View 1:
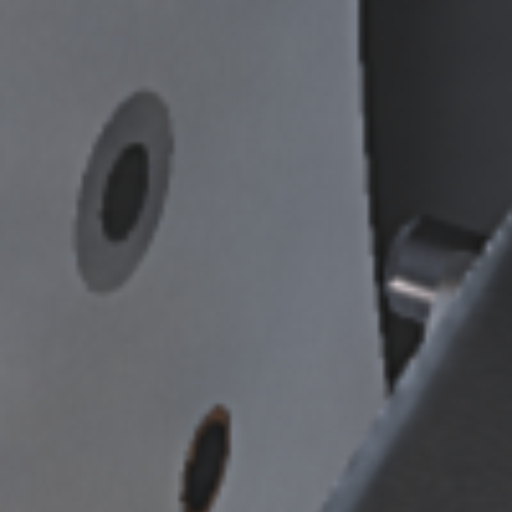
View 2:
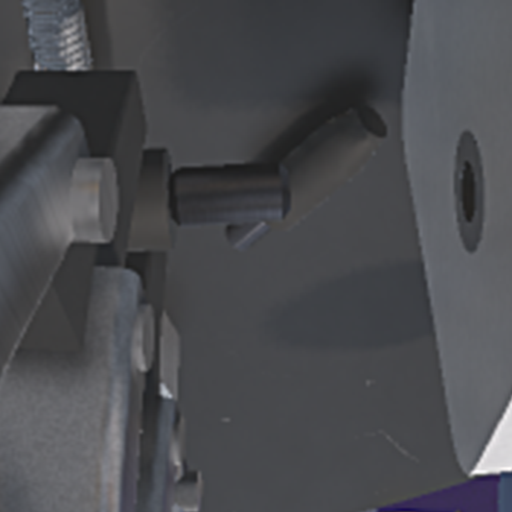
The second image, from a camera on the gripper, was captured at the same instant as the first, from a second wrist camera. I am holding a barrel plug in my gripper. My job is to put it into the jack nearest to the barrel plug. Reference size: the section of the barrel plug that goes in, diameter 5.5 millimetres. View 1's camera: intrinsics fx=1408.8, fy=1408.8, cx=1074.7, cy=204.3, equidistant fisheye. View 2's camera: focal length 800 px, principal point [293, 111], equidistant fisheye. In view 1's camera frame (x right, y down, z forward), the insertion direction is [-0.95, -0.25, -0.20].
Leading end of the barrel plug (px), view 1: [398, 259]
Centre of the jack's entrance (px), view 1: [125, 192]
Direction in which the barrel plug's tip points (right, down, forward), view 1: [-0.94, -0.30, -0.16]
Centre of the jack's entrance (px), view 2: [468, 191]
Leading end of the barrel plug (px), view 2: [288, 189]
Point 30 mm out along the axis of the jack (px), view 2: [147, 201]
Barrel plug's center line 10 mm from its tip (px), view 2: [180, 197]
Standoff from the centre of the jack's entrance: 16.9 mm
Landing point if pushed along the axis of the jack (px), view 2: [466, 183]
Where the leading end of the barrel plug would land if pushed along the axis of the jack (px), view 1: [133, 180]
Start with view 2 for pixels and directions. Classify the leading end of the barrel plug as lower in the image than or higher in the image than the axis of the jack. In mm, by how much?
0.8 mm higher
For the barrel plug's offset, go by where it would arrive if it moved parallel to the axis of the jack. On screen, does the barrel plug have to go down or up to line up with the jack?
Down
